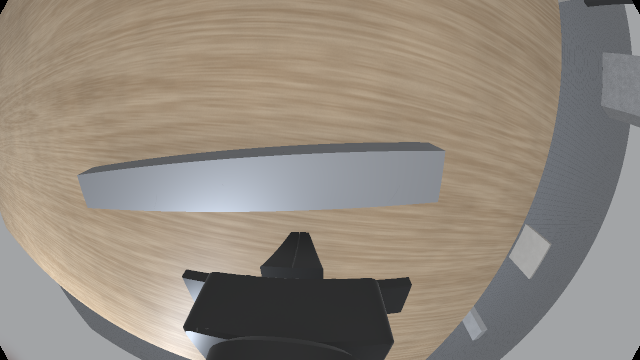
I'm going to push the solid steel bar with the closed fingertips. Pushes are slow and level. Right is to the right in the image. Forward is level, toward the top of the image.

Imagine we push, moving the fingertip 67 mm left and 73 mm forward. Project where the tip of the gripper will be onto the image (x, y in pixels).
[181, 124]

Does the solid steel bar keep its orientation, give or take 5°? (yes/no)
no

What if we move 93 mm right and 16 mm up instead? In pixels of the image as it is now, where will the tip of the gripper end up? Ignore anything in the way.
[447, 245]

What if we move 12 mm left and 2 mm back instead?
[281, 239]
